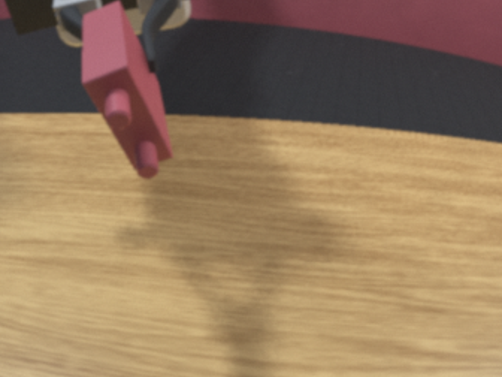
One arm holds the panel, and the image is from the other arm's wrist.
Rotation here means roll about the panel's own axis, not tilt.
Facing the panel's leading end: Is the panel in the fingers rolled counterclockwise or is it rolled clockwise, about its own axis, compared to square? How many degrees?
counterclockwise, 12°
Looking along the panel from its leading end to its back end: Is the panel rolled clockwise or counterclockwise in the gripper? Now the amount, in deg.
counterclockwise, 12°
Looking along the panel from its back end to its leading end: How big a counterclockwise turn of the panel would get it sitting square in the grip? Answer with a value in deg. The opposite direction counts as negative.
12
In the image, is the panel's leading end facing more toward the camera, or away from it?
toward
